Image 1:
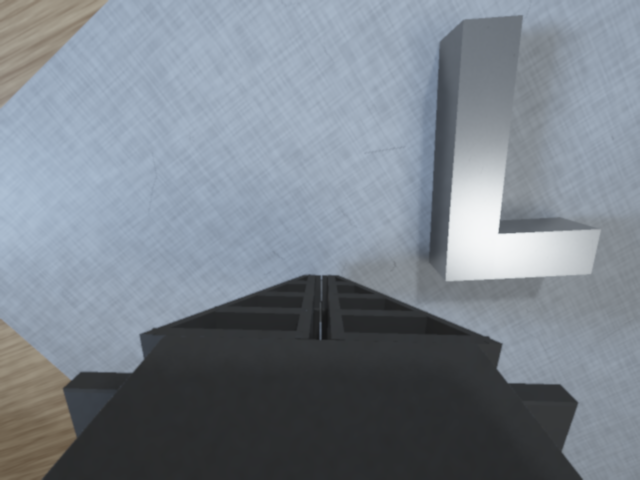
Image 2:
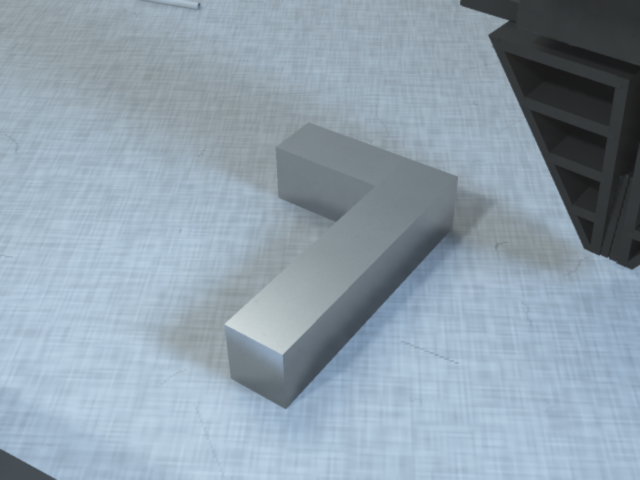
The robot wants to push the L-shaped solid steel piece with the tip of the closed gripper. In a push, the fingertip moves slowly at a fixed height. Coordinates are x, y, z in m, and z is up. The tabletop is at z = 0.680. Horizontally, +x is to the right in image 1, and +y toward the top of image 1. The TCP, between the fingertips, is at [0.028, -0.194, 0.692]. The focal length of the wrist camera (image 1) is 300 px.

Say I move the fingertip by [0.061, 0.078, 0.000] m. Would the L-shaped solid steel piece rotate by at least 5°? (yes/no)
yes

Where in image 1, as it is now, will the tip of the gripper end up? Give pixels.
[499, 84]

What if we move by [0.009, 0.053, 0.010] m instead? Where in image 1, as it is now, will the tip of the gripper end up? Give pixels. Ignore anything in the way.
[348, 161]

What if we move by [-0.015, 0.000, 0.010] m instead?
[283, 300]

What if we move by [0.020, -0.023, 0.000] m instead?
[366, 335]
